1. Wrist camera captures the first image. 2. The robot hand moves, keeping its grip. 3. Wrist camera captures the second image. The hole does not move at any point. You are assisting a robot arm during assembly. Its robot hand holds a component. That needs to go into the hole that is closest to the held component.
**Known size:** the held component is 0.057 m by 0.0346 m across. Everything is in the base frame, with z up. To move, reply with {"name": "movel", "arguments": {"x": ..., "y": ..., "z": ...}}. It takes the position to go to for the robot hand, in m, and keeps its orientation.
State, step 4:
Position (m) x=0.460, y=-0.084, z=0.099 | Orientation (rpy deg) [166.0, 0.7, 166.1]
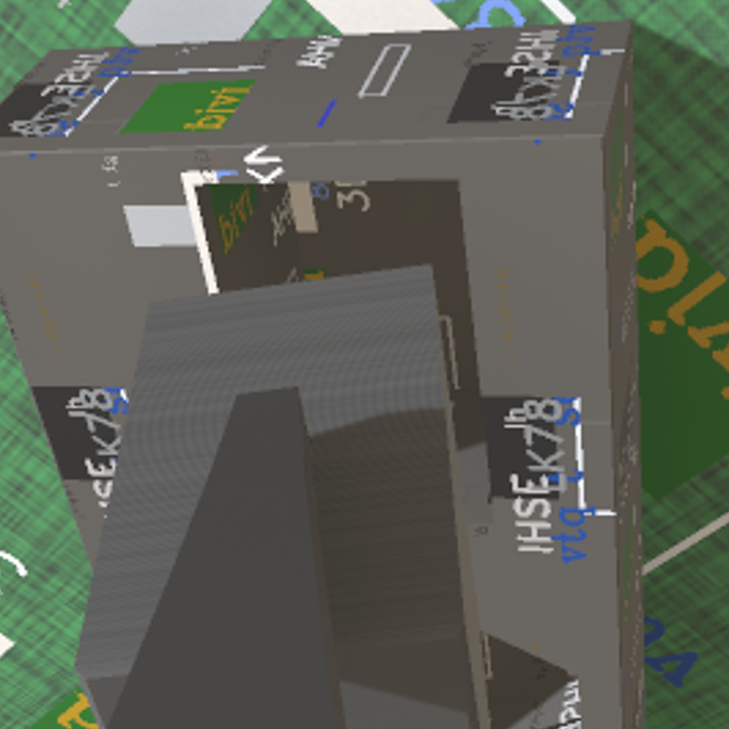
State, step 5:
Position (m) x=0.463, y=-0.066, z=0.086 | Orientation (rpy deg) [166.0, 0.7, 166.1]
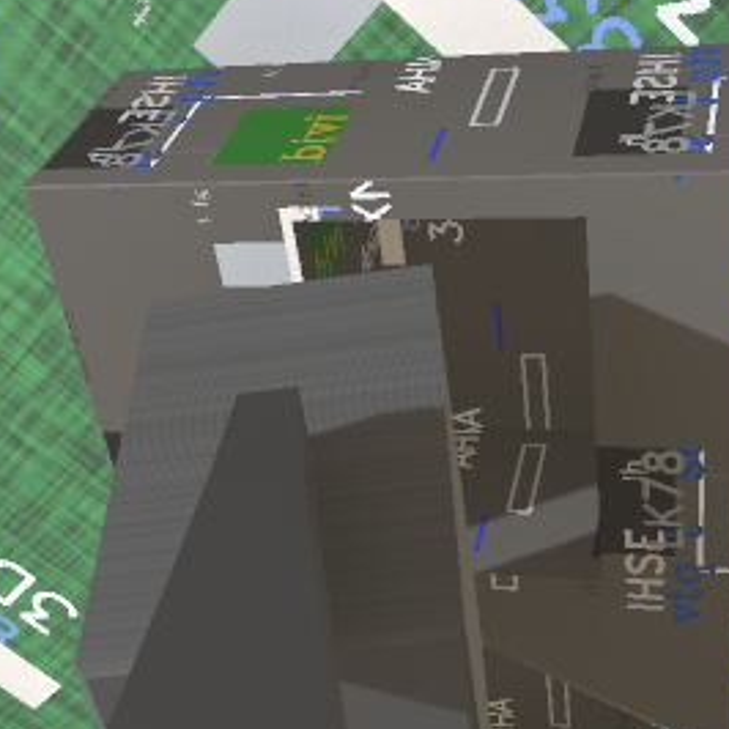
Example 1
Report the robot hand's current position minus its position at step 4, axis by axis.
x=0.003, y=0.018, z=-0.013
